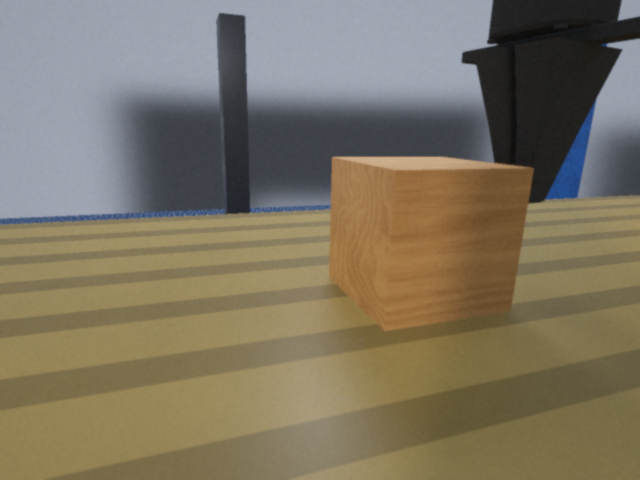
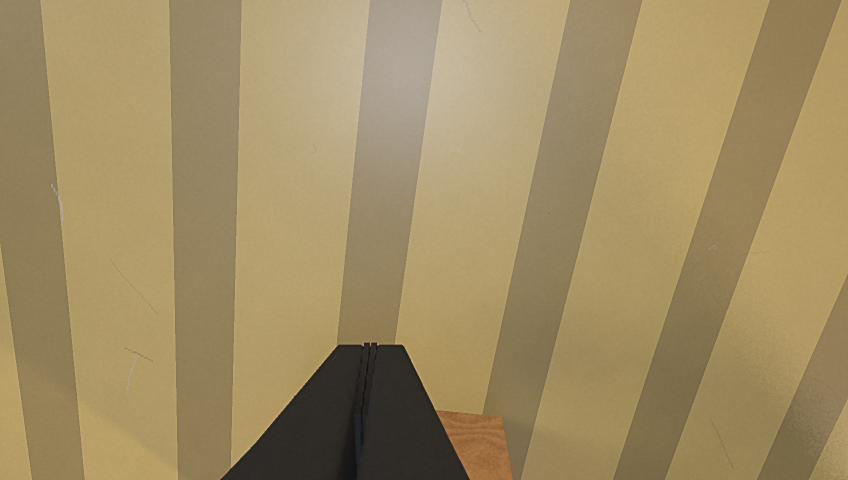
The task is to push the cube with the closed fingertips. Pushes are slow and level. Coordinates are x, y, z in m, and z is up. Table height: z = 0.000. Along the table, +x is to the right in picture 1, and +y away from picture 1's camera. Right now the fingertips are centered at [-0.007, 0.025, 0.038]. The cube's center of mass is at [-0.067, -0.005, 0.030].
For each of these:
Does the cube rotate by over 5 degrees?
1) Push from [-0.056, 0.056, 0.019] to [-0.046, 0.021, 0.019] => Yes
